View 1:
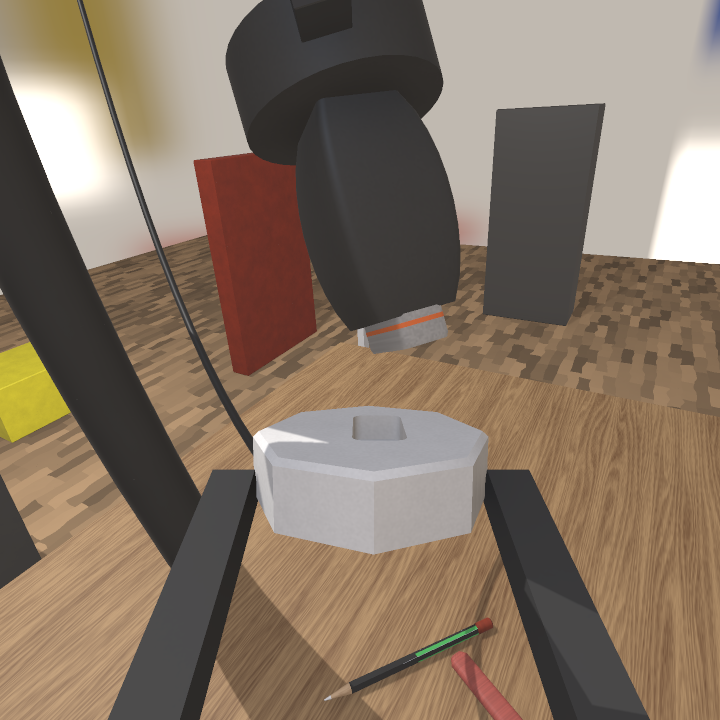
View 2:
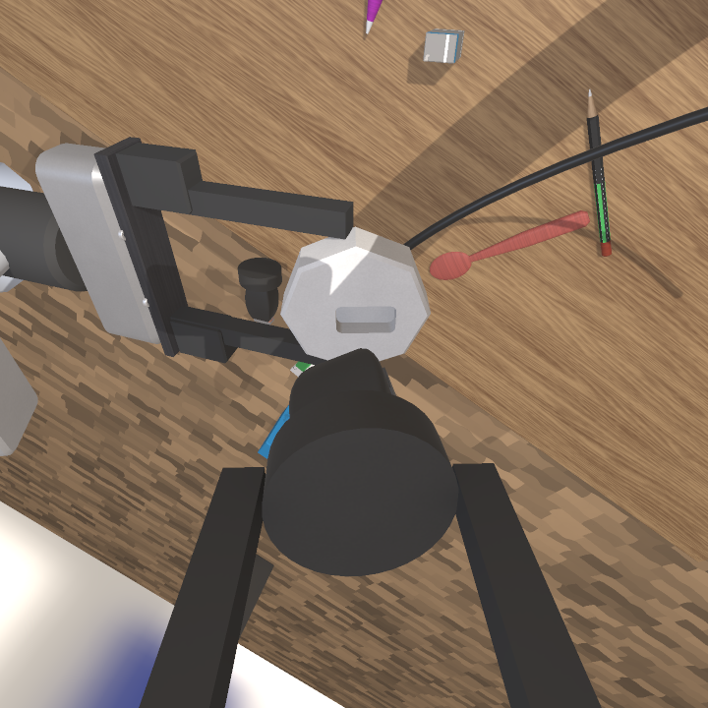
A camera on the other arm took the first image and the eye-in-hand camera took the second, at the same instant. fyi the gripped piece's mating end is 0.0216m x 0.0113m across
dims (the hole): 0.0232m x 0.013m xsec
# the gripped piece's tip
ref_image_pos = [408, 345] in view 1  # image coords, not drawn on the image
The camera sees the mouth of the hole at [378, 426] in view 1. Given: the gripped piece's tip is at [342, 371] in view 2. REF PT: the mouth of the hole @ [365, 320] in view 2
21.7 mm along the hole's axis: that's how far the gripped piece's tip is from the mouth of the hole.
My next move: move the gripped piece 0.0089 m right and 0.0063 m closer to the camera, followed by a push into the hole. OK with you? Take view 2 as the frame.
Not yet. Tilt the gripped piece's back end 4.5° left and 15.8° farther from the camera, pivoting on its leading end. Turn it 20.1° clockwise, as seen from its back end. Then make that move, and guide it straight in.

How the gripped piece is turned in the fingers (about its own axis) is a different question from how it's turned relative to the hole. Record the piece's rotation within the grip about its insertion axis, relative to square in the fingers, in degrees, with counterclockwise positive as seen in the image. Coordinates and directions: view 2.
+20.7°
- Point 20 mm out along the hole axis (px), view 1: [378, 348]
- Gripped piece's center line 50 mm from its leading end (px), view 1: [348, 132]
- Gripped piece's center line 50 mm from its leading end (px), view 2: [354, 457]
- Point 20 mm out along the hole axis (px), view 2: [367, 354]
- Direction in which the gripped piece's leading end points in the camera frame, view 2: [-0.08, -0.43, 0.90]
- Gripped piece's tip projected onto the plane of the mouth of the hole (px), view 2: [343, 333]
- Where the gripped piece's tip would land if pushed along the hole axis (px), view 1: [406, 436]

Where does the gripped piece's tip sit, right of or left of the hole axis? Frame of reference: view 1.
Right

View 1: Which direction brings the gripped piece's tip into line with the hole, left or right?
Left
